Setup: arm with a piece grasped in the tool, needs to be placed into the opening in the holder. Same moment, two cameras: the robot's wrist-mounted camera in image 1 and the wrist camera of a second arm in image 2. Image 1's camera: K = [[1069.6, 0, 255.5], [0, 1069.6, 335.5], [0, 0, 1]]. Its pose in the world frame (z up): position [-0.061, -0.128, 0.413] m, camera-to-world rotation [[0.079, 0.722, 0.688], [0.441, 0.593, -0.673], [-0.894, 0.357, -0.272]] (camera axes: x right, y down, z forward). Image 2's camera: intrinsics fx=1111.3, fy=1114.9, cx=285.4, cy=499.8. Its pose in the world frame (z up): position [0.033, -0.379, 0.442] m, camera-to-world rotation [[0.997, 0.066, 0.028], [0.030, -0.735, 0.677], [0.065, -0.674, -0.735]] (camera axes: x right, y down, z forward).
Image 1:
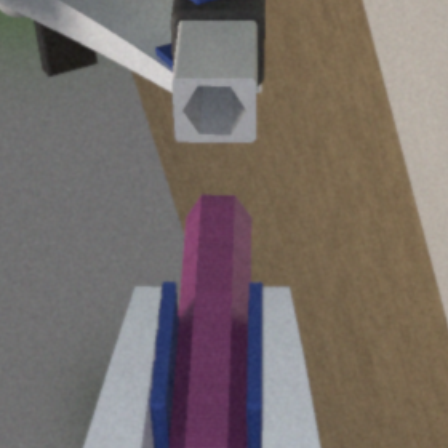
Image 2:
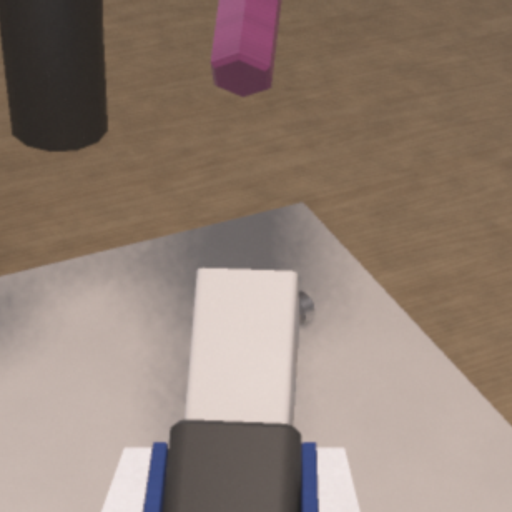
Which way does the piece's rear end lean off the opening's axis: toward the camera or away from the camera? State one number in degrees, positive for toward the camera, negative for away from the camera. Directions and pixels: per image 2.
0
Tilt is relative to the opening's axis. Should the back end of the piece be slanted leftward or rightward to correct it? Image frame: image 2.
It should be slanted leftward.
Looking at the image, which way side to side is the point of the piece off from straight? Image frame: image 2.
Left
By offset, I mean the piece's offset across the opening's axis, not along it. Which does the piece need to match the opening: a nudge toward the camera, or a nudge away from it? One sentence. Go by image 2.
It needs a nudge toward the camera.
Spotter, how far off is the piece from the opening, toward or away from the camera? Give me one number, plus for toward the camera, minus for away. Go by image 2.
-2.2 mm
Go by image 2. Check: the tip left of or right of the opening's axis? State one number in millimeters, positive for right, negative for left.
-3.3
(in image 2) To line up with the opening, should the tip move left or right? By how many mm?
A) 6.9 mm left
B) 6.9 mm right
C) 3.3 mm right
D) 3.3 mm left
C
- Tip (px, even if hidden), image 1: [219, 214]
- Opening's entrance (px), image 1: [214, 110]
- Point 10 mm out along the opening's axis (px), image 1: [212, 145]
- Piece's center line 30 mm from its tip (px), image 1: [211, 377]
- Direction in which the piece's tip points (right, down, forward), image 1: [0.01, -0.72, 0.69]
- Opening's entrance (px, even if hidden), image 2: [250, 295]
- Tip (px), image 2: [240, 79]
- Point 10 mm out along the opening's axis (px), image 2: [255, 222]
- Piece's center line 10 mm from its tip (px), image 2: [249, 15]
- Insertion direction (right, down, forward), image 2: [-0.06, 0.96, -0.28]
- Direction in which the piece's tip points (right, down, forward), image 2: [-0.10, 0.96, -0.27]
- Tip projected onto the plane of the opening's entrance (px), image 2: [223, 300]
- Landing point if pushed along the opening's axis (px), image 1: [225, 91]
